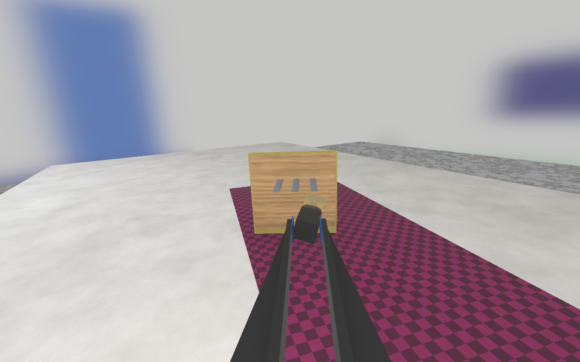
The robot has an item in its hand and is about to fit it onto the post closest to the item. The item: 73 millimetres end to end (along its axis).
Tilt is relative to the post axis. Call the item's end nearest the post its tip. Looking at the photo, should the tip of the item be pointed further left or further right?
It should be pointed further left.

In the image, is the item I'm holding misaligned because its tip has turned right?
Yes

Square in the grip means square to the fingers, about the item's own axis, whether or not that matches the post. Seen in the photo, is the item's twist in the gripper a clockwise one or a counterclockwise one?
It's a clockwise twist.

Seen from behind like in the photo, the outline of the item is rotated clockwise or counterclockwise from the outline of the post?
clockwise

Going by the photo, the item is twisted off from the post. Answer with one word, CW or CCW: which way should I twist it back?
CCW

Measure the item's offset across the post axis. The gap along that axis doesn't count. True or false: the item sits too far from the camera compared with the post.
True

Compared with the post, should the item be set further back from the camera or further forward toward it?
Further forward

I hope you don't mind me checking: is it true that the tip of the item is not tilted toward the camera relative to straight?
Yes

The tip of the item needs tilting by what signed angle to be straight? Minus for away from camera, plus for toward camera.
+5°
